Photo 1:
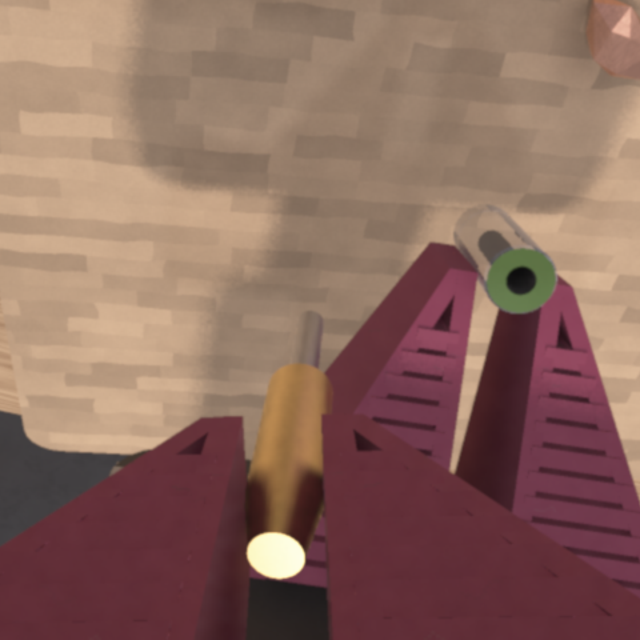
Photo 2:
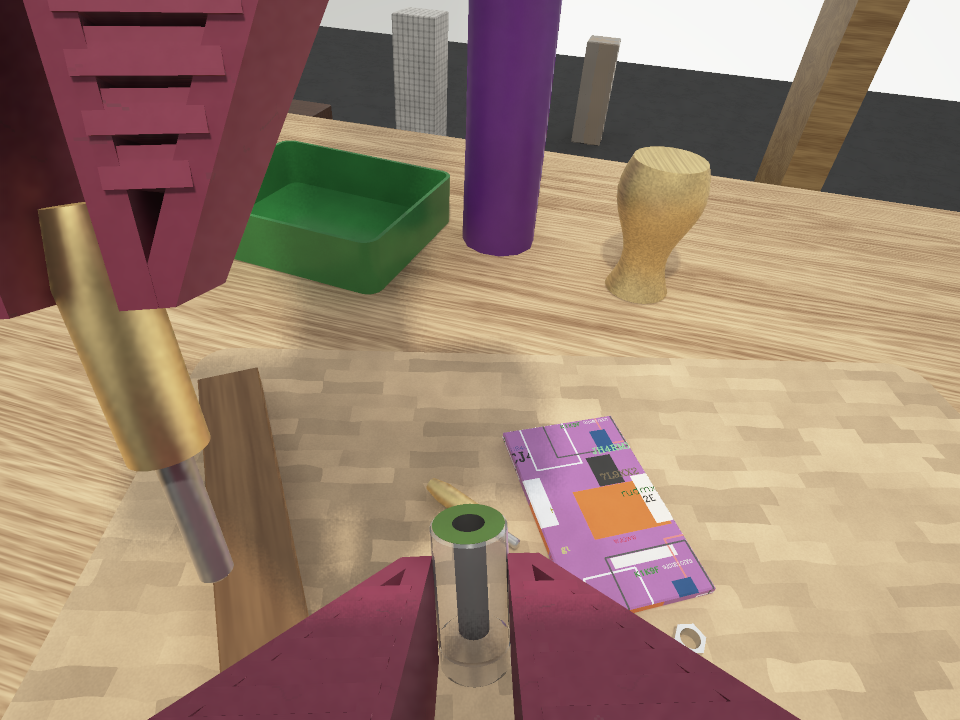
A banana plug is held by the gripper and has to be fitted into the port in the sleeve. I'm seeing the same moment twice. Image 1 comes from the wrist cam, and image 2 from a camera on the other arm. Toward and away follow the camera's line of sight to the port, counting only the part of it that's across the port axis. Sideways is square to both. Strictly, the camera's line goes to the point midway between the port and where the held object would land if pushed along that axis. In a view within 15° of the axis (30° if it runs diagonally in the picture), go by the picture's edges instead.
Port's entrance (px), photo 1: (521, 280)
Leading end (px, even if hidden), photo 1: (311, 320)
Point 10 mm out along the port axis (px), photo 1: (542, 307)
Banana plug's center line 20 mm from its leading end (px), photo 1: (298, 401)
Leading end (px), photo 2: (218, 574)
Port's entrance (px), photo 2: (468, 522)
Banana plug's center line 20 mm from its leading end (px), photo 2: (163, 433)
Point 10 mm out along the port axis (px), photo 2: (464, 458)
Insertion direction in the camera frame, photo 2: [0.04, 0.96, 0.28]
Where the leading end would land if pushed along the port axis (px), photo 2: (219, 580)
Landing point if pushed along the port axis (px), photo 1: (310, 317)
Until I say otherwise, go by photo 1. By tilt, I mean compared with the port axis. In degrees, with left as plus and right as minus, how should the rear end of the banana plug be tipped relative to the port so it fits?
-7°
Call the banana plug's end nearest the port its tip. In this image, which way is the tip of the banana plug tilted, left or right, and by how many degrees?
Right, 7 degrees
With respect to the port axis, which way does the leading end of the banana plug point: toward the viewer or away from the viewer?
Toward
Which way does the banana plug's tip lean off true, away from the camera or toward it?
Toward
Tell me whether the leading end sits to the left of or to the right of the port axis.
Left
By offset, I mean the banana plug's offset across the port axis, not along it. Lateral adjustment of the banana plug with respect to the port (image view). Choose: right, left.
Right
